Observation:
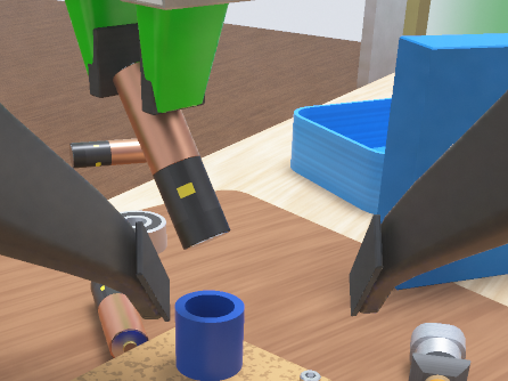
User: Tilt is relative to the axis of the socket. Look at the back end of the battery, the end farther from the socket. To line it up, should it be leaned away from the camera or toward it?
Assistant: Toward it
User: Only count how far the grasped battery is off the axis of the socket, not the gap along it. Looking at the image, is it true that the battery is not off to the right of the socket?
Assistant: Yes
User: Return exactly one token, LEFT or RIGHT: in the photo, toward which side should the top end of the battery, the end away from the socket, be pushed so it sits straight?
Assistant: RIGHT
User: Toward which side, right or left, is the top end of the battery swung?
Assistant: left
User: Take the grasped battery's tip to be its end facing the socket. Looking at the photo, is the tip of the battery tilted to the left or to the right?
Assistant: To the right.
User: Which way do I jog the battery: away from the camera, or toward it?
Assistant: away
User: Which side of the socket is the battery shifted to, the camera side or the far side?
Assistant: The camera side, 5 mm.
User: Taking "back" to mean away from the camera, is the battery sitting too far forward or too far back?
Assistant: too far forward
